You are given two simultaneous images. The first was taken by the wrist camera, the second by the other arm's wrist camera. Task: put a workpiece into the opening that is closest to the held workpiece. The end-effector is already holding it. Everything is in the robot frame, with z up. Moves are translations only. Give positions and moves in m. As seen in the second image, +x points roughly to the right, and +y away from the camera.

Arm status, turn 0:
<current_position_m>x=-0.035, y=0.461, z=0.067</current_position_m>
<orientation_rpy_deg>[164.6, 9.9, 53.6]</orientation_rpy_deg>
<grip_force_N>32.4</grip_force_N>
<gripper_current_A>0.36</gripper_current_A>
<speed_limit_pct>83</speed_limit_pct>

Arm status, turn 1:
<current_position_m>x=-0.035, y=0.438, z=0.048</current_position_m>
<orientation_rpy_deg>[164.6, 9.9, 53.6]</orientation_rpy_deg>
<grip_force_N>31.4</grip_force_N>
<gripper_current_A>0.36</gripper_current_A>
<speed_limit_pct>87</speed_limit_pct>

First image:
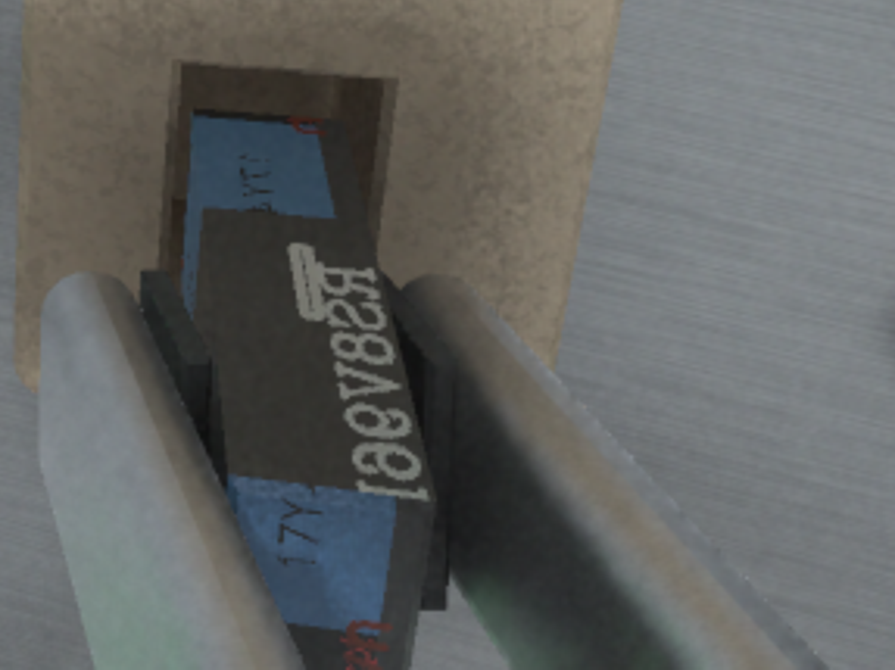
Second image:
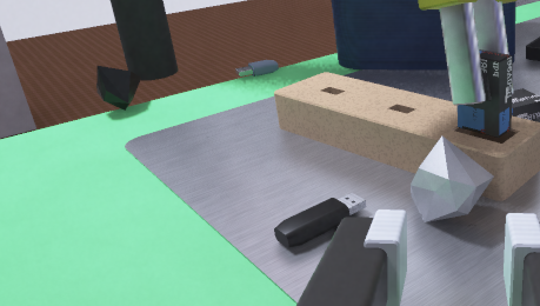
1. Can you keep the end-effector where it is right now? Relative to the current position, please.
x=0.000, y=0.000, z=0.000

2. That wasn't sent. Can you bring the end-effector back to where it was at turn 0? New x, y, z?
x=-0.035, y=0.461, z=0.067
